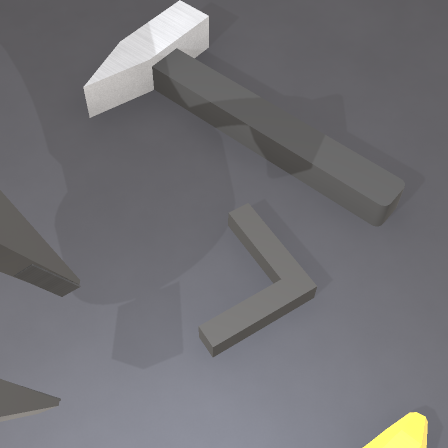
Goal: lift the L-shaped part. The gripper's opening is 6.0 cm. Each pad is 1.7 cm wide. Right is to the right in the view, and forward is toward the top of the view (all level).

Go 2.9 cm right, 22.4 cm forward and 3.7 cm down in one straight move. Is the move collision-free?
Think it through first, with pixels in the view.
Path of the gripper's tip: [61, 344] to [153, 90]
Height above the table: 6.2 cm to 2.5 cm
After 20.5 cm, a finger hits the hammer at [129, 68].
Answer: No
